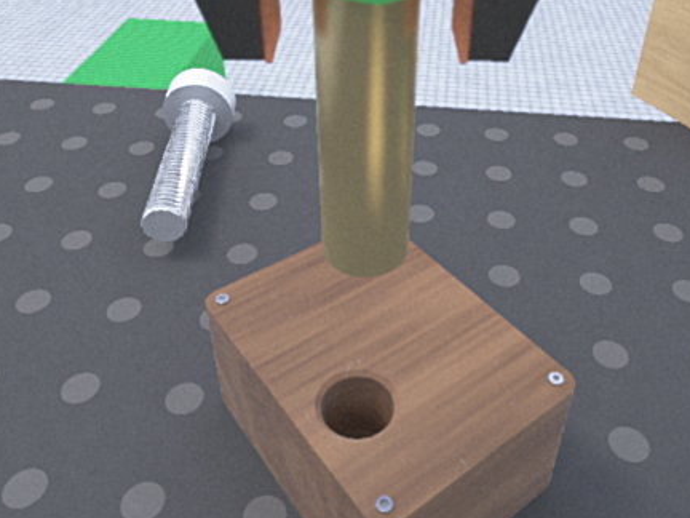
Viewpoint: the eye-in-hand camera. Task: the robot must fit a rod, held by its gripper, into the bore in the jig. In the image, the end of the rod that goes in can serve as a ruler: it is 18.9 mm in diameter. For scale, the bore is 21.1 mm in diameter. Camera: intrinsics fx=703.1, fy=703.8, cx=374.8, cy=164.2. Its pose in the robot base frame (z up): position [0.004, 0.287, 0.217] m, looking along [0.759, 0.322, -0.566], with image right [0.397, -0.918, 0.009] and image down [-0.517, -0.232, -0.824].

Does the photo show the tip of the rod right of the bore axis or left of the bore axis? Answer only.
right
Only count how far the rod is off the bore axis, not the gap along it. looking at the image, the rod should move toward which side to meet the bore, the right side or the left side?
the left side
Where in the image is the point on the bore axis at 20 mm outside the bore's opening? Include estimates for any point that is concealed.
(357, 355)
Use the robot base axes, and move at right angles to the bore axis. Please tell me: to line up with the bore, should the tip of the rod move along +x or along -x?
+x
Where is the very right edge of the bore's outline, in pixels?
(394, 402)
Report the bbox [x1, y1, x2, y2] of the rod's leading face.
[332, 230, 398, 277]
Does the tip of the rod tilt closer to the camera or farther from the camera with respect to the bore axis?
farther
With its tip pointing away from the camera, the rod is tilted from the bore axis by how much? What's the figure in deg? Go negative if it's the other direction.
+2
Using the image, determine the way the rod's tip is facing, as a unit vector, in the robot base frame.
[0.03, 0.02, -1.00]
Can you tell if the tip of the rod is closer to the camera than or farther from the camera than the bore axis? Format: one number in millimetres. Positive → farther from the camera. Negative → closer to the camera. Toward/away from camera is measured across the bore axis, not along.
-7.8
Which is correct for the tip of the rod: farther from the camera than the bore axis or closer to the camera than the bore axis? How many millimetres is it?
closer, 7.8 mm
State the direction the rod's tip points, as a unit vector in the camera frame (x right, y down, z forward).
[-0.01, 0.80, 0.60]
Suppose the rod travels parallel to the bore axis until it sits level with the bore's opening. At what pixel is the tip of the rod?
(365, 427)
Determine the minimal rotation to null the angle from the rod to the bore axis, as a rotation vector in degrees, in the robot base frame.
[-1, 2, 0]
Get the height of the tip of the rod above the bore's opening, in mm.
63.3 mm
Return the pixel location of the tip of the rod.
(365, 253)
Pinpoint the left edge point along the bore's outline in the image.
(320, 403)
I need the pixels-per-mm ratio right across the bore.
3.5
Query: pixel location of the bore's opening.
(357, 403)
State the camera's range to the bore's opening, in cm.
21.0 cm
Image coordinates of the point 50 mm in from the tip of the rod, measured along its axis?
(366, 51)
